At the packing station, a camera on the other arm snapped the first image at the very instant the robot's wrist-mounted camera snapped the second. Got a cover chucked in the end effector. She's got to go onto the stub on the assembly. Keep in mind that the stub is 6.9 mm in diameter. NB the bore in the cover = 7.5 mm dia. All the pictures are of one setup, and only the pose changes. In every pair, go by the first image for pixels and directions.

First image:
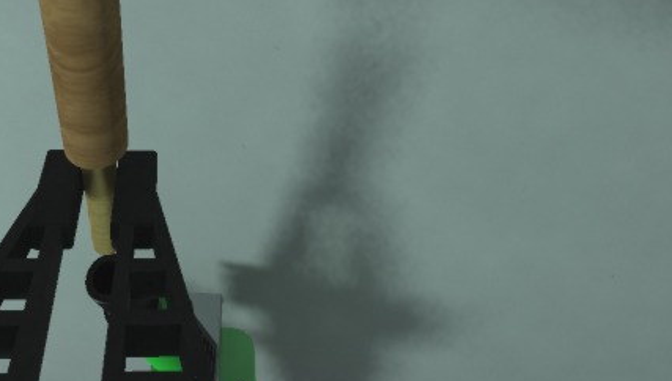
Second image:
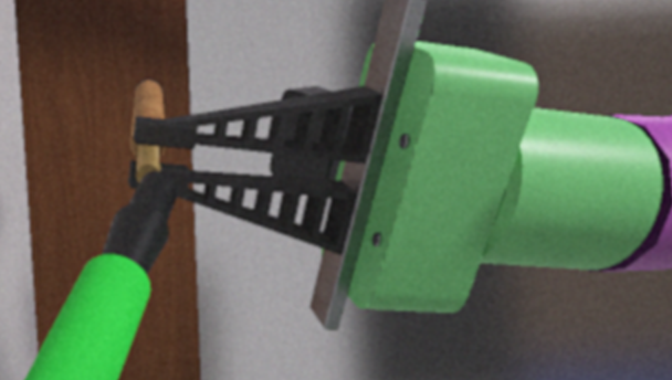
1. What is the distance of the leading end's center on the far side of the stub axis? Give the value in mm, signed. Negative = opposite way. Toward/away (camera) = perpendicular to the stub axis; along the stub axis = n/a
-3.1

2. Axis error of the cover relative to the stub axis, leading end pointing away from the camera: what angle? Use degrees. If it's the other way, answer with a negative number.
-9.5

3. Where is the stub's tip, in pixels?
x=107, y=241

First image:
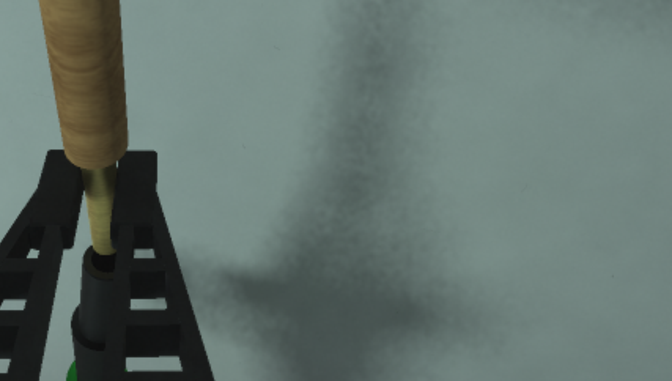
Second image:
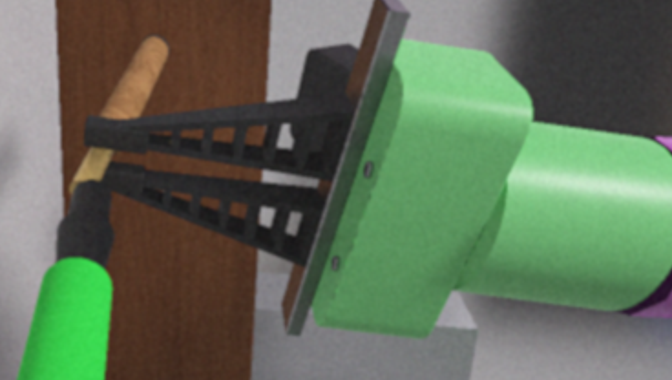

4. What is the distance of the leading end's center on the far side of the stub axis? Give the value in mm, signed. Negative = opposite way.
-3.6

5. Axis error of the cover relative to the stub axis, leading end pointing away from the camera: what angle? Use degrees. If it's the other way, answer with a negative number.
8.3

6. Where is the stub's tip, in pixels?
x=107, y=241

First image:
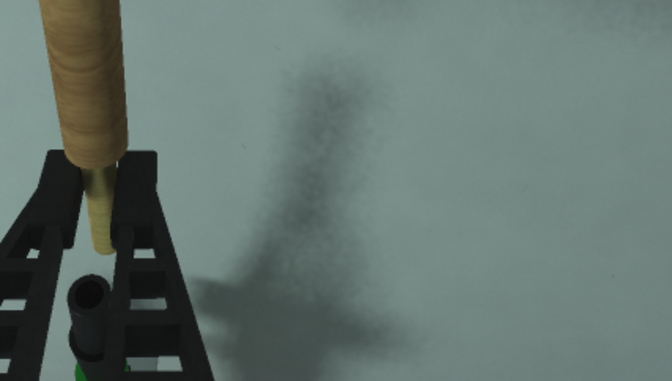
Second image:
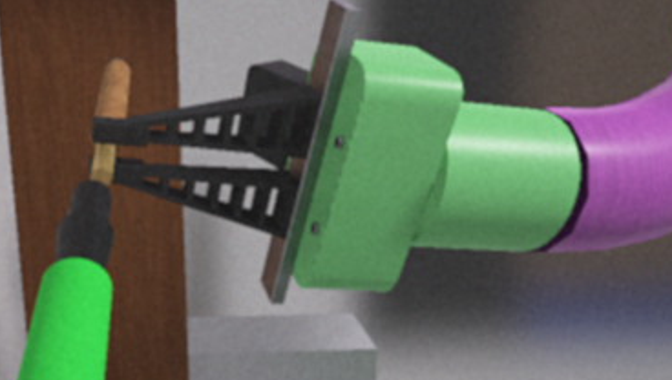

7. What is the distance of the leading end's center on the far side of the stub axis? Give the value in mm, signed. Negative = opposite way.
2.9

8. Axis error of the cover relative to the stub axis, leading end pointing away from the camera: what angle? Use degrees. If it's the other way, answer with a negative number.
0.0

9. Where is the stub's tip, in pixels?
x=107, y=241
